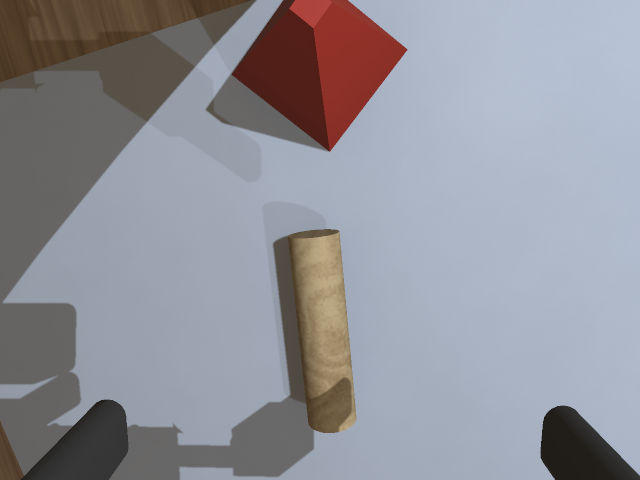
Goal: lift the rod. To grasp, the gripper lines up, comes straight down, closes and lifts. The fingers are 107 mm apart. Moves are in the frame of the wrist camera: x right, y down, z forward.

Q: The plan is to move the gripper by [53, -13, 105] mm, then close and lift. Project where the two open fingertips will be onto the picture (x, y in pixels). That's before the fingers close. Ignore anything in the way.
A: [324, 315] and [545, 317]

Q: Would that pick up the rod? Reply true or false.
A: false

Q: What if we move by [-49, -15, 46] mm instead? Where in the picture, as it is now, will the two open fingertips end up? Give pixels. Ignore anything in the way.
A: [48, 335] and [342, 338]
